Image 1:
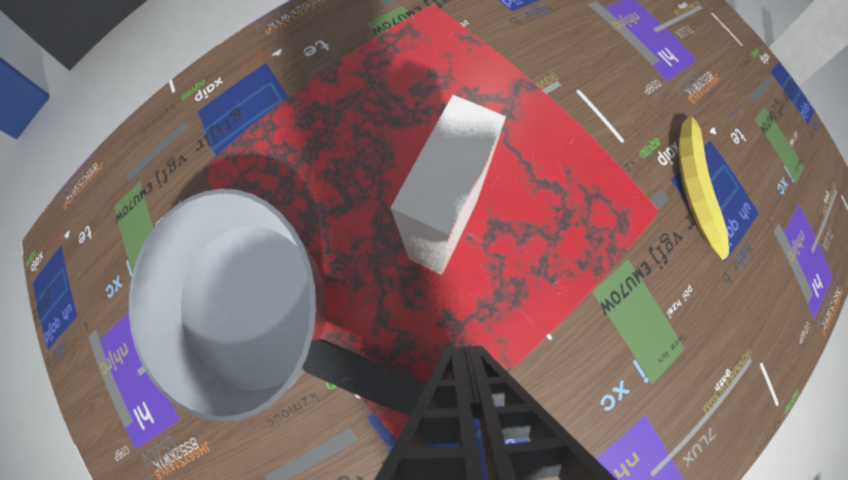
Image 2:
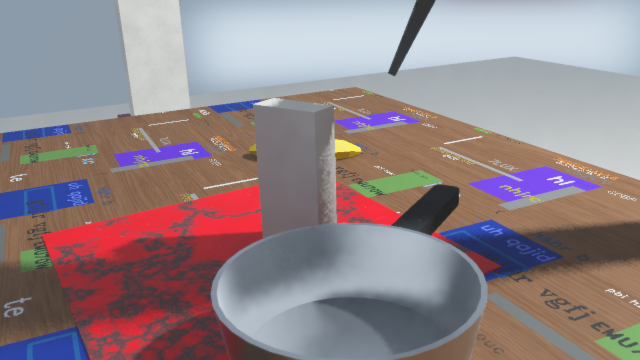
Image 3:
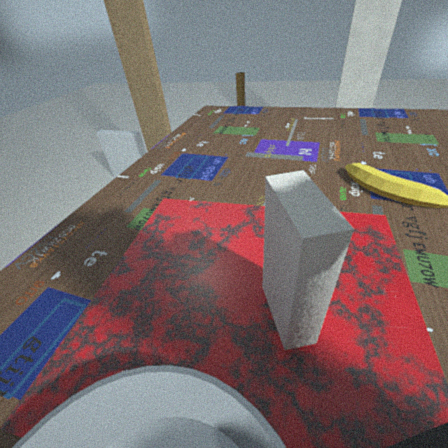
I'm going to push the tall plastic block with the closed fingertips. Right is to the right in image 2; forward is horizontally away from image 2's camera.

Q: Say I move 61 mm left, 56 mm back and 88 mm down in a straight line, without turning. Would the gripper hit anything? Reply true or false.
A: false
